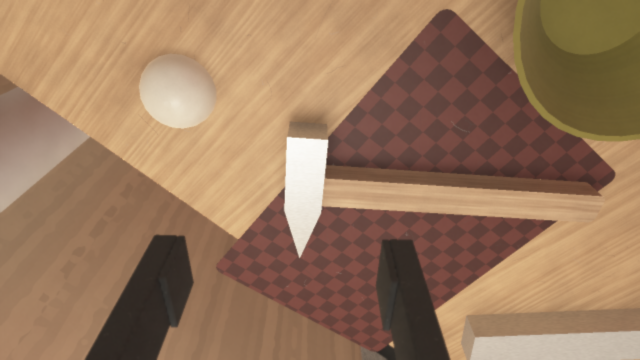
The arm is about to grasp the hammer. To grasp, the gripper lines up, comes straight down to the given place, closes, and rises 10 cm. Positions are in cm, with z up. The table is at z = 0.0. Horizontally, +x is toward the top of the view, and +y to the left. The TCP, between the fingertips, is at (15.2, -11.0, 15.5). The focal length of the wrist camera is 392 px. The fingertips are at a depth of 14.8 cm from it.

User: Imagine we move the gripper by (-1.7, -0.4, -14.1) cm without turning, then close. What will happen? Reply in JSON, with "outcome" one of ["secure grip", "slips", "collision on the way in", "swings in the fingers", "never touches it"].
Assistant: {"outcome": "secure grip"}
